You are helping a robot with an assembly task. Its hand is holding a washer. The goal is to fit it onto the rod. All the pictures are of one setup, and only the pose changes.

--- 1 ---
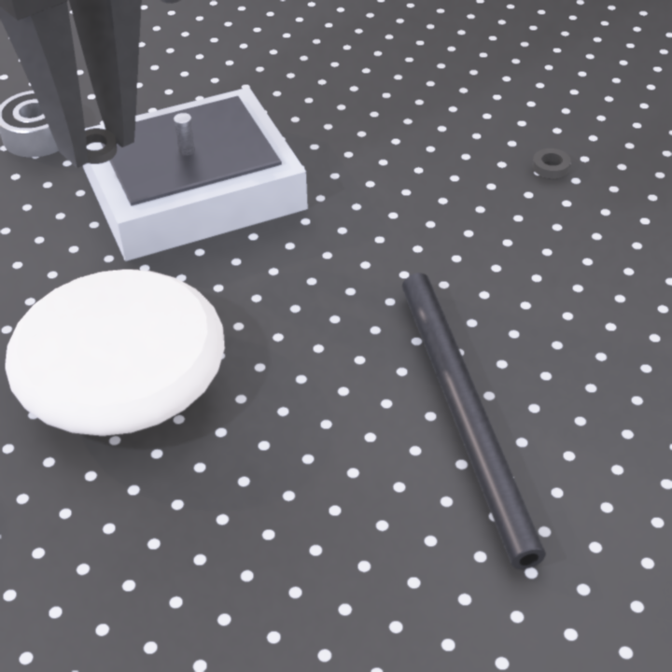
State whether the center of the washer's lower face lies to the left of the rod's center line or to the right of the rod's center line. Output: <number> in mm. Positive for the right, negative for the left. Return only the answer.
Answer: -31.8

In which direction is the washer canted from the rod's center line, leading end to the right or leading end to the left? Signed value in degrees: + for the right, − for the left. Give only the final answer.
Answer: -3

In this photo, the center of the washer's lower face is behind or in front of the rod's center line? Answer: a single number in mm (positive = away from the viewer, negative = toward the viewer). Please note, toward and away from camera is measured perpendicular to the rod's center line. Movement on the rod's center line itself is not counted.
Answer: -14.1

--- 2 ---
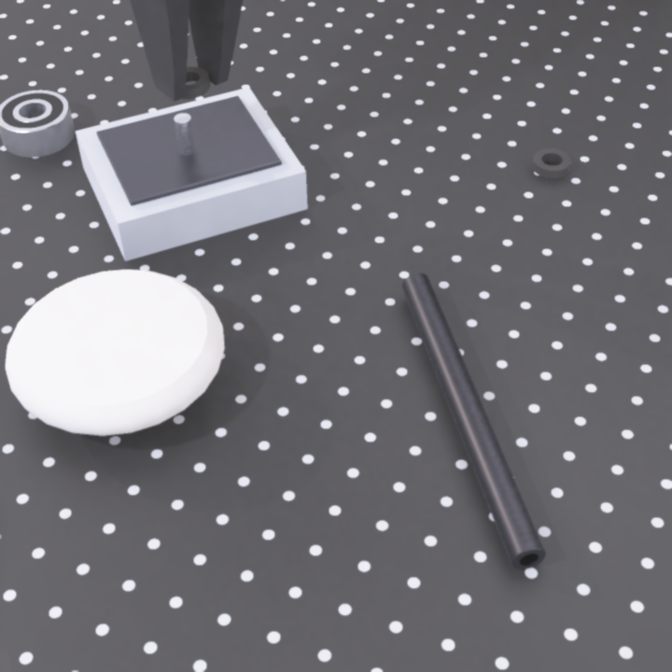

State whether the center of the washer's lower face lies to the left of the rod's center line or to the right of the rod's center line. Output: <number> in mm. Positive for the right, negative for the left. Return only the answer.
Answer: 4.3

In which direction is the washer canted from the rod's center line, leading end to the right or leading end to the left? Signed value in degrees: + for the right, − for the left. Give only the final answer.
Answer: 4

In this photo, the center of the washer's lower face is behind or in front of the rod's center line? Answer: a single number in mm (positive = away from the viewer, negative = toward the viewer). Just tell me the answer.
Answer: 2.5

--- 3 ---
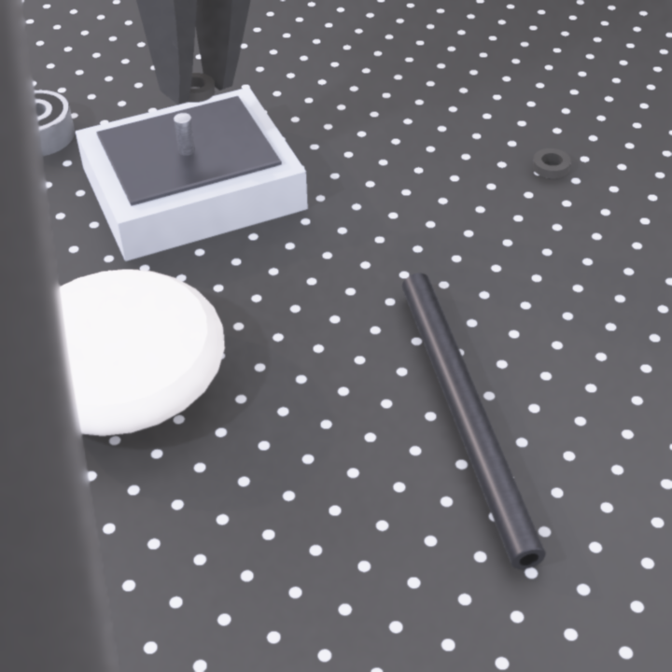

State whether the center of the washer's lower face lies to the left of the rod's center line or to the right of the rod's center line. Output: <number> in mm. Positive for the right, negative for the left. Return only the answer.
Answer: 5.6

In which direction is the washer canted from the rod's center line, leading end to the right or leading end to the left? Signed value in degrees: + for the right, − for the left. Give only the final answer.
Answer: -4

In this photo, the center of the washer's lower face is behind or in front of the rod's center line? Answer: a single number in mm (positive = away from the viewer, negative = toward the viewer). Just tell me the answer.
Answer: 3.0
